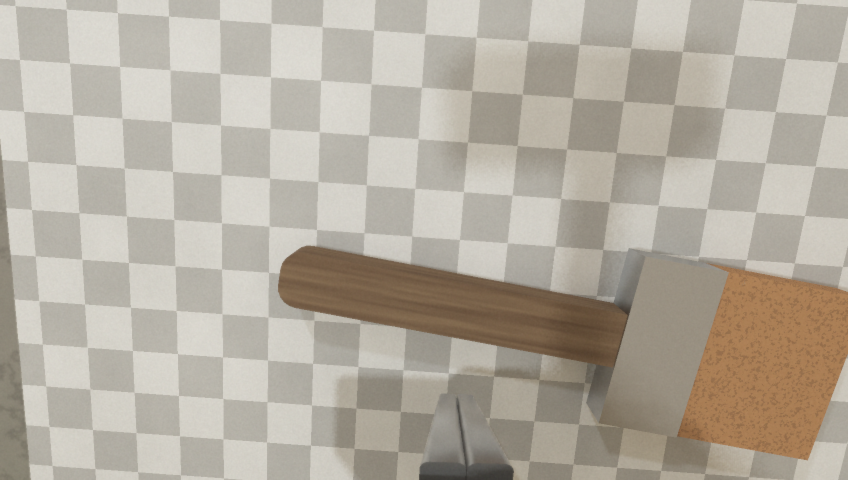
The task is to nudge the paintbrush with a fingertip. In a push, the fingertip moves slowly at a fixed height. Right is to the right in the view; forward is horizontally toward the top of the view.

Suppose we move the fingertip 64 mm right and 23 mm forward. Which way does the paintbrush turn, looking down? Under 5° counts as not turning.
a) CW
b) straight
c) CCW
b

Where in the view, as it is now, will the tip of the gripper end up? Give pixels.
[653, 334]
